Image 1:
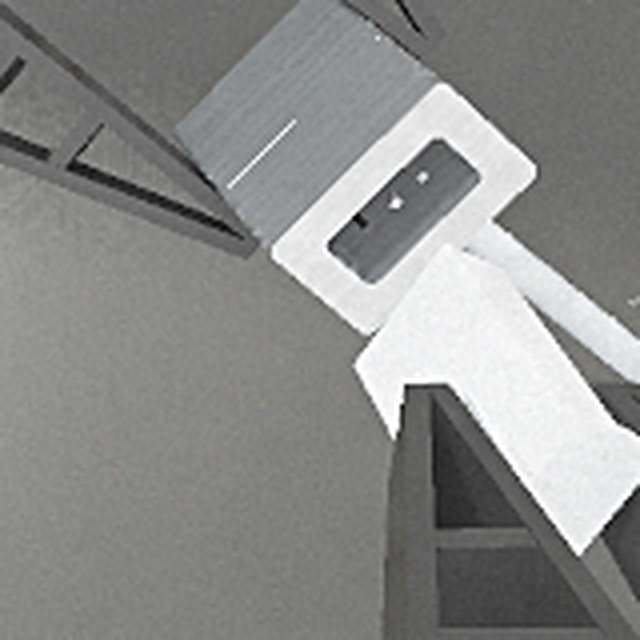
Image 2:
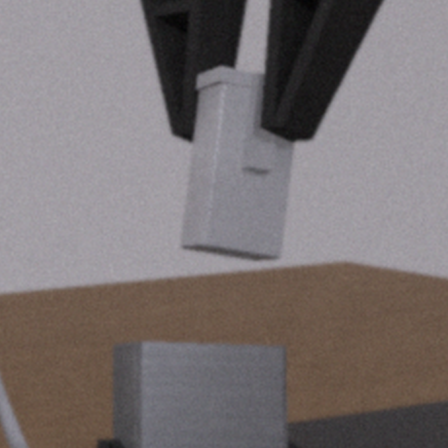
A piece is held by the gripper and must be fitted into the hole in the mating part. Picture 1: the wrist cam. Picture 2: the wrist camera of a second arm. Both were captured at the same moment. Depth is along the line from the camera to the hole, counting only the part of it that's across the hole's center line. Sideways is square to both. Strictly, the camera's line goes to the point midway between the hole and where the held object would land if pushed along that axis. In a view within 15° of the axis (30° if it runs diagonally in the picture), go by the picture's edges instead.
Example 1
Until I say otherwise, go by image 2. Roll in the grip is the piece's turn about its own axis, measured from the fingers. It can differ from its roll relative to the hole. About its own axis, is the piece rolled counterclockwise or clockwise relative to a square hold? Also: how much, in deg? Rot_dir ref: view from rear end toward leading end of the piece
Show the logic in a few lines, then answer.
Across its leading end, its midline runs from (190, 247) to (268, 260)
Square in the fingers, that would run from (206, 247) to (251, 260)
So it's rolled about 27° clockwise
Answer: clockwise, 27°
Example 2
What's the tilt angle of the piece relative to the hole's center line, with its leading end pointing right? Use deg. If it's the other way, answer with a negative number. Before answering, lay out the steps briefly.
Leading end at (229, 253)
20 mm back along its center line: (247, 108)
If it were straight, that would be at (228, 109)
The difference has a component of 18.8 px right
At about 8.05 px/mm, that's 18.8 / 8.05 = 2.3 mm
Its rear end leans asin(2.3 / 20) = 7° that way, so its leading end points left
Answer: -7
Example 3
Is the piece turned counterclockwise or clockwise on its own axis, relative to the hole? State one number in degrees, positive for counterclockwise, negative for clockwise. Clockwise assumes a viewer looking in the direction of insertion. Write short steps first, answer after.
Across its leading end, its midline runs from (190, 247) to (268, 260)
Matched to the hole, that would run from (184, 248) to (274, 259)
So it's rolled about 15° counterclockwise
Answer: 15
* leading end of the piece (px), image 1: (427, 317)
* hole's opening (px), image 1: (403, 211)
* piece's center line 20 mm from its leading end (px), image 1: (531, 481)
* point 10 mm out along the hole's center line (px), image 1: (462, 269)
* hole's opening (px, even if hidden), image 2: (195, 345)
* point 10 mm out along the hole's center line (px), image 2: (195, 272)
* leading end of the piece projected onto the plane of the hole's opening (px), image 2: (230, 346)
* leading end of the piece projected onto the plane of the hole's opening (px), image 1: (357, 242)
